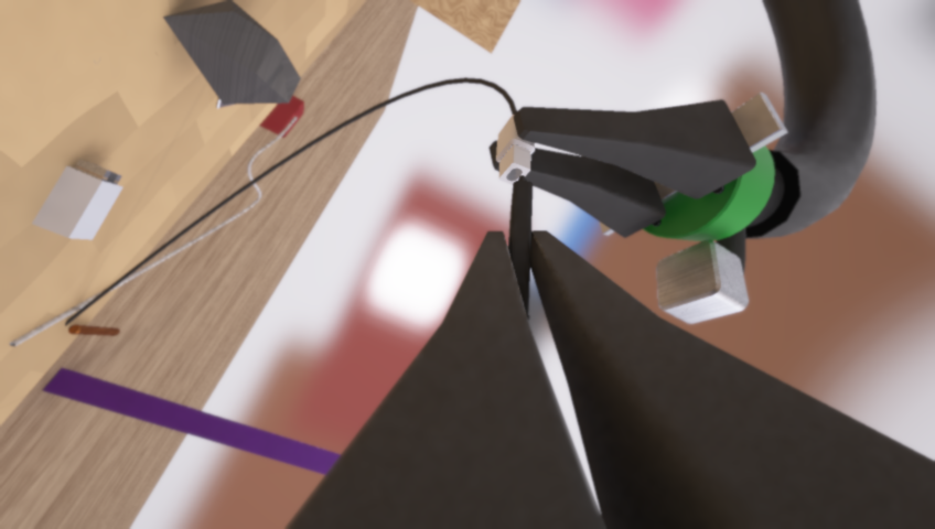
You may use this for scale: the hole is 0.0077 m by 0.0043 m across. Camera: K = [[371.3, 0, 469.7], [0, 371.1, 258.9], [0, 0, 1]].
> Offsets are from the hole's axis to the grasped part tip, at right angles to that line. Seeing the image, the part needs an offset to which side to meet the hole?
The left

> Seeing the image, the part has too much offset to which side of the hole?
The right

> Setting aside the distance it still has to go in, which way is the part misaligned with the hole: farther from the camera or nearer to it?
Nearer

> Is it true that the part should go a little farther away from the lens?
Yes

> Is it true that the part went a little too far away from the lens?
No

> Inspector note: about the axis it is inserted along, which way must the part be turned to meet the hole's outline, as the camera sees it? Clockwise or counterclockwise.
clockwise

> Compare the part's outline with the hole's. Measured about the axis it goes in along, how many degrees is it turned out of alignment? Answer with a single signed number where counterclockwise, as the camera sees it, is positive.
+27 degrees

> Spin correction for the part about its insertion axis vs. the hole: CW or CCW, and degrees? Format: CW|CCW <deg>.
CW 27

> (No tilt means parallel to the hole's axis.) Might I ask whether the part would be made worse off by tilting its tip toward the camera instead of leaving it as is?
Yes

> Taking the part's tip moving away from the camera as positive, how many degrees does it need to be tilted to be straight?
2°

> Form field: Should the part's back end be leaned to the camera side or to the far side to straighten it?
The back end should be leaned 2° to the camera side.
